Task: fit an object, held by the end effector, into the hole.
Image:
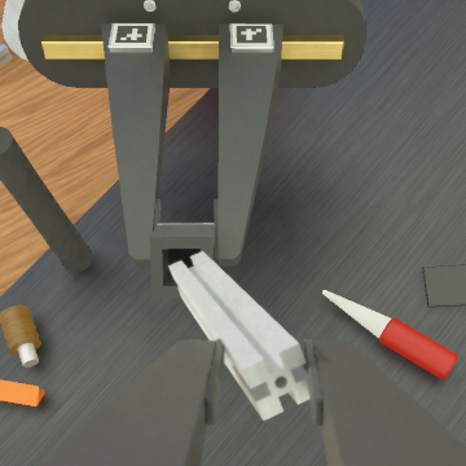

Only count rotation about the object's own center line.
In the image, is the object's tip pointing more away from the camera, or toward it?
away
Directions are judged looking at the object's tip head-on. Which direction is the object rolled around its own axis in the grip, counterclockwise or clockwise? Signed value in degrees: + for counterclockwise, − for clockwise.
-20
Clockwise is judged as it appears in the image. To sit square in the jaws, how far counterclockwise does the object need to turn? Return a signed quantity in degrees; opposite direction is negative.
-20
